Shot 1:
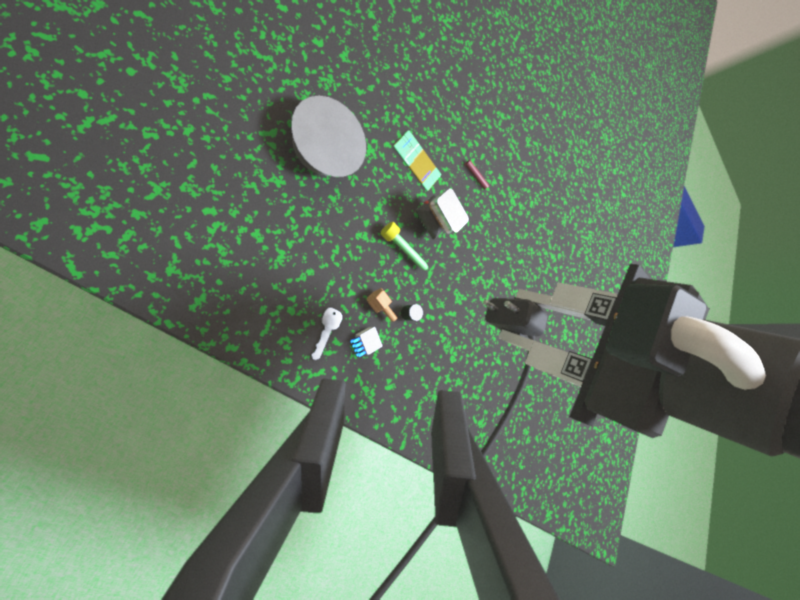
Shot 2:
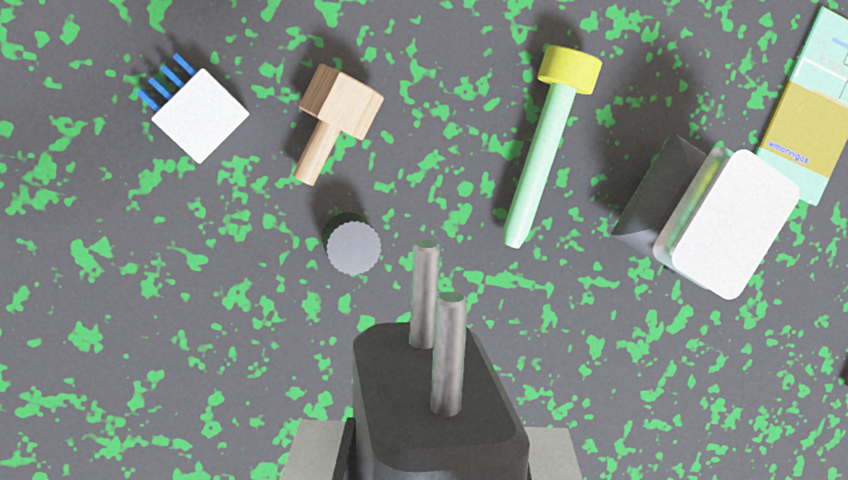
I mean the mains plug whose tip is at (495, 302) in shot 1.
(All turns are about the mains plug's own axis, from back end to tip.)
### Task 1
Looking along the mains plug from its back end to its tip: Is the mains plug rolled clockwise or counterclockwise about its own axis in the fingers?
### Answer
clockwise
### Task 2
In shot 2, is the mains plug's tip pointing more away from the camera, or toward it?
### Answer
toward
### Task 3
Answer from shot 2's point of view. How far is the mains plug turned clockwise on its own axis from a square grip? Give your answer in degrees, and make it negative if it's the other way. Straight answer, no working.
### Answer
-11.7
